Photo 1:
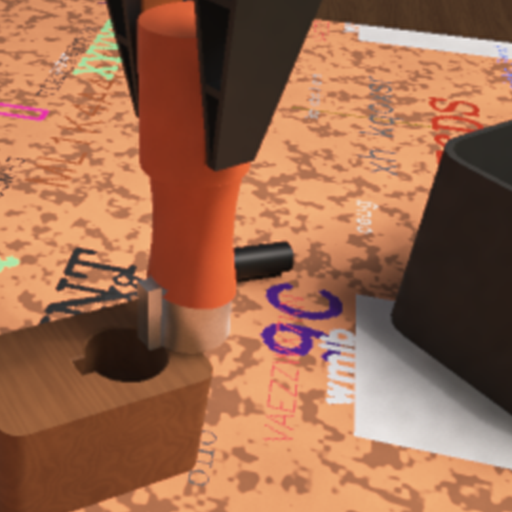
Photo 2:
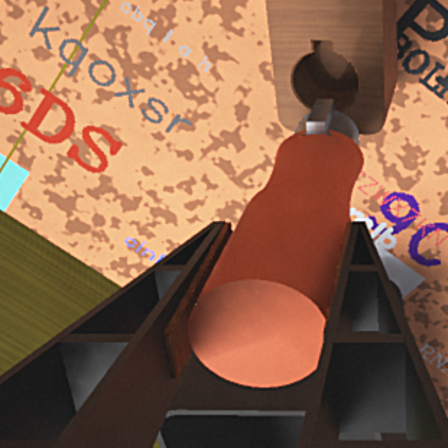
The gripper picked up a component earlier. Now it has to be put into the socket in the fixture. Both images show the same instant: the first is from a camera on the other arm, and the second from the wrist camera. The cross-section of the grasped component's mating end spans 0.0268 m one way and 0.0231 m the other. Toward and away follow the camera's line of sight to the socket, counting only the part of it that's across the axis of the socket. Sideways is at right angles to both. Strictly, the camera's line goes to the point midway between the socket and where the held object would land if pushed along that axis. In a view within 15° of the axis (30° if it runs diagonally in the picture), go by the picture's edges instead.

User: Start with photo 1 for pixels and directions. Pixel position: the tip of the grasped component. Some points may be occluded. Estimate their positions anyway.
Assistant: [189, 330]
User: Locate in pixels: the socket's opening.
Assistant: [126, 352]
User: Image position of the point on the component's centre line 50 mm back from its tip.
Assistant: [193, 174]
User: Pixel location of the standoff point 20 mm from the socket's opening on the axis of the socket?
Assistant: [131, 296]
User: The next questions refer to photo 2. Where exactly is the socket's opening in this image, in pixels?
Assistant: [325, 82]
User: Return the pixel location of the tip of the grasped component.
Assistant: [328, 136]
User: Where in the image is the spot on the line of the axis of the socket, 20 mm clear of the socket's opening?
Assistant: [309, 108]
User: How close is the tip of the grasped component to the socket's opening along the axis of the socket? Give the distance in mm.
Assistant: 2 mm
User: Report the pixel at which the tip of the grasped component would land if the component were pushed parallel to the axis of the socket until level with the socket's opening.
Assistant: [329, 134]
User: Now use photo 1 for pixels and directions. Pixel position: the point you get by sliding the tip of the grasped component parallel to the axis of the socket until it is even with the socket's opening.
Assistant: [188, 334]
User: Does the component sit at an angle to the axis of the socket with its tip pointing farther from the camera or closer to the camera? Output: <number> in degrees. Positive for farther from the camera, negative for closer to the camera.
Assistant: -2
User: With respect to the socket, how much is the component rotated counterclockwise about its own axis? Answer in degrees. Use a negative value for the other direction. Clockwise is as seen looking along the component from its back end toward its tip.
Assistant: 0
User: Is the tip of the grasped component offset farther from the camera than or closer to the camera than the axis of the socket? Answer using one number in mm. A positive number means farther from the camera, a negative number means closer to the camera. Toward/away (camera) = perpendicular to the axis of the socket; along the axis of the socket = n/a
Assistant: +12
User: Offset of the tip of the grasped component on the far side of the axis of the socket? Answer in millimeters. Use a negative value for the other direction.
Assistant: +12
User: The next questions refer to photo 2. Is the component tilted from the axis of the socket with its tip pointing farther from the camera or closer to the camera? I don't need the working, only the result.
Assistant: Farther
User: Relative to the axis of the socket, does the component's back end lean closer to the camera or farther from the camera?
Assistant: Closer
